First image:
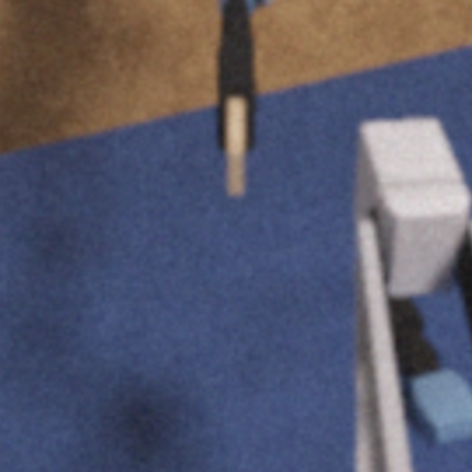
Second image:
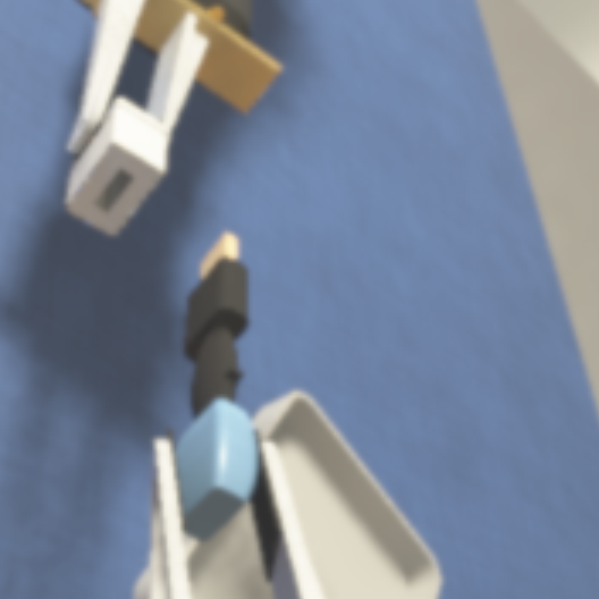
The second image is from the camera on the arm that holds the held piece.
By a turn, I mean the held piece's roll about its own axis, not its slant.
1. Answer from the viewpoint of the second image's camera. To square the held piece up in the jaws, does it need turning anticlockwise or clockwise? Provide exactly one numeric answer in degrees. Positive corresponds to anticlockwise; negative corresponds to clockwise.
29

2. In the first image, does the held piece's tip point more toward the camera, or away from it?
Toward

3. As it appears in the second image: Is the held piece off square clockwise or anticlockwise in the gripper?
Clockwise

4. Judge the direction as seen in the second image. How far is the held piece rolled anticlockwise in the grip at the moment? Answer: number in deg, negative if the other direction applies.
-29

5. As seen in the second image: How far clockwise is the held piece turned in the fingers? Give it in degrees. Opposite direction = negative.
29
